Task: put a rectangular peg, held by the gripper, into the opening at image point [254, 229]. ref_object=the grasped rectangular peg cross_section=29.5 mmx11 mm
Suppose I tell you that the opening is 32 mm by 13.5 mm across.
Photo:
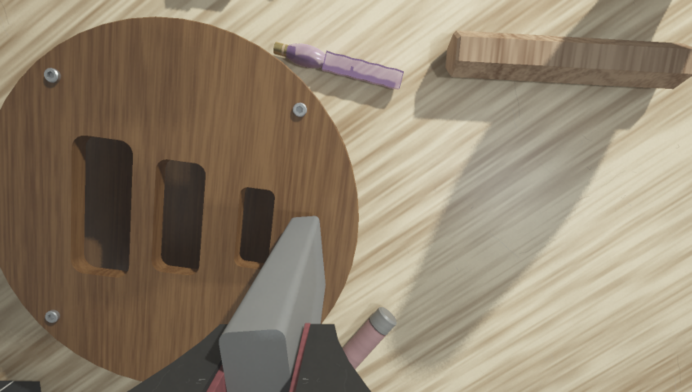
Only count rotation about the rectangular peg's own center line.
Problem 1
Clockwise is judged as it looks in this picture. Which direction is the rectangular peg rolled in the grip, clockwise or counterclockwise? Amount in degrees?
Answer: counterclockwise, 4 degrees
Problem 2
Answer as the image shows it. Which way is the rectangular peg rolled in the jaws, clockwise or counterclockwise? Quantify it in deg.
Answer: counterclockwise, 4 degrees
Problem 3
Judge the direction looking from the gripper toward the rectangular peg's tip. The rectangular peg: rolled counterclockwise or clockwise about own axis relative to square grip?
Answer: counterclockwise
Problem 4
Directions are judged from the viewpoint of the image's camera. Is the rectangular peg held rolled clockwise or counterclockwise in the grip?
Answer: counterclockwise
